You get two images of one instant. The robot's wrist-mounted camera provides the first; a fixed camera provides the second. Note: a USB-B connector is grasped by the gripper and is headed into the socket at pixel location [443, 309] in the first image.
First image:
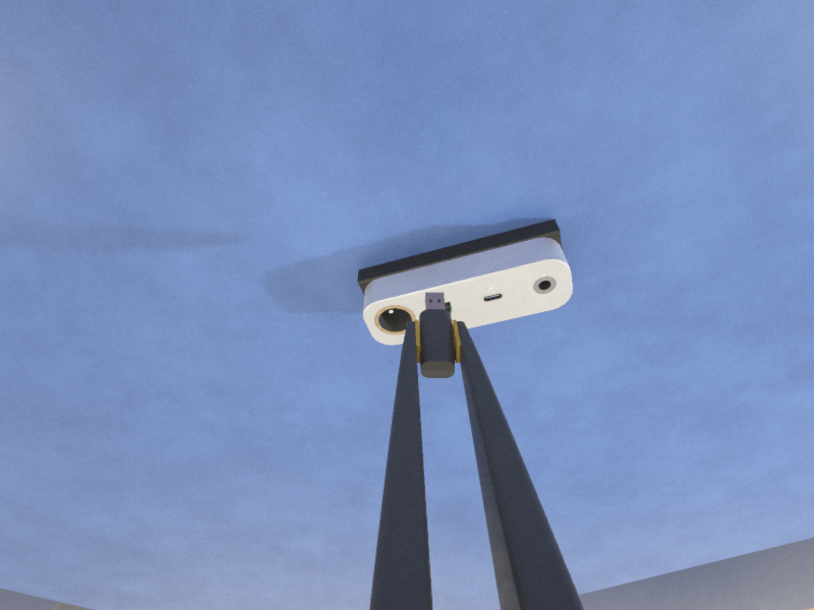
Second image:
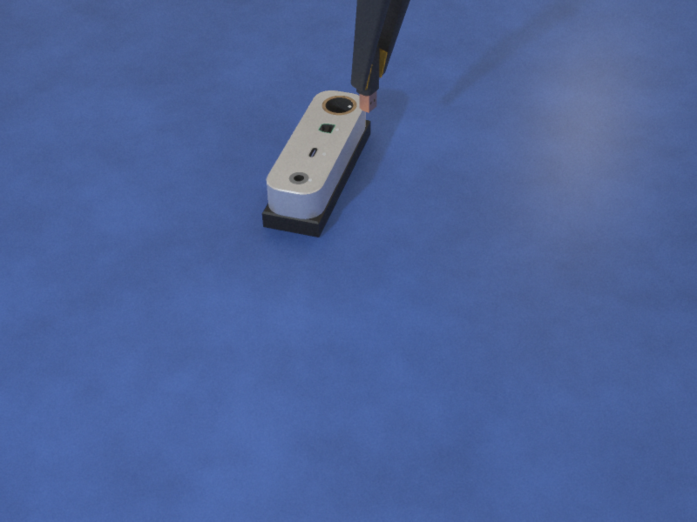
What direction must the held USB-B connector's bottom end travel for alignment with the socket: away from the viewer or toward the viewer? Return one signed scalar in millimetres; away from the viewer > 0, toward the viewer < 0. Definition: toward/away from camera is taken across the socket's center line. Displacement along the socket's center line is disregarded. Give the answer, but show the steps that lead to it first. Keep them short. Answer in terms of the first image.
The first image: tip at (434, 298), socket at (443, 309)
The second image: tip at (367, 108), socket at (326, 128)
Let g be the gap along the axis, d the offset away from the first image's camera, and s the offset to the right in the first image
s ≈ -3.6 mm
In the first image it looks -5.1 mm out along the axis: 0.68 g + 0.73 d + 0.01 s = -5.1
In the second image it looks 23.7 mm across the axis (right is positive): -0.87 d - 0.5 s = 23.7
Solving: g = 19.6 mm, d = -25.2 mm
Answer: 25.2
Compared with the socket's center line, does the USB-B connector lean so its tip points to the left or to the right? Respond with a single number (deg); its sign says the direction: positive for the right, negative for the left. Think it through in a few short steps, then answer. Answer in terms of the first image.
Tip at (434, 298)
30 mm back along its center line: (436, 349)
If it were straight, that would be at (438, 349)
The difference has a component of 1.8 px to the left
At about 2.59 px/mm, that's 1.8 / 2.59 = 0.7 mm
Its rear end leans asin(0.7 / 30) = 1° that way, so its tip points to the right
Answer: 1
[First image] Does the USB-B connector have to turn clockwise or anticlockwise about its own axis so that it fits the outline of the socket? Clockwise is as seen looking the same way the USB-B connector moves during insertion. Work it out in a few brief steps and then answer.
Across its tip, its midline runs from (424, 298) to (443, 298)
Matched to the socket, that would run from (425, 300) to (443, 296)
So it's rolled about 18° clockwise
Answer: Anticlockwise
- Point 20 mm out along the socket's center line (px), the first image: (446, 338)
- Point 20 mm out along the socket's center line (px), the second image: (325, 99)
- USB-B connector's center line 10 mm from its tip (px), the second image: (367, 93)
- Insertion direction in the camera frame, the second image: [0.02, 0.74, 0.68]
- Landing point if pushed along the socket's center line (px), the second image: (367, 136)
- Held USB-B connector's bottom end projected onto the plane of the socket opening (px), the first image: (431, 270)
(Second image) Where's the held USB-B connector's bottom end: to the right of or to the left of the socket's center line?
Right
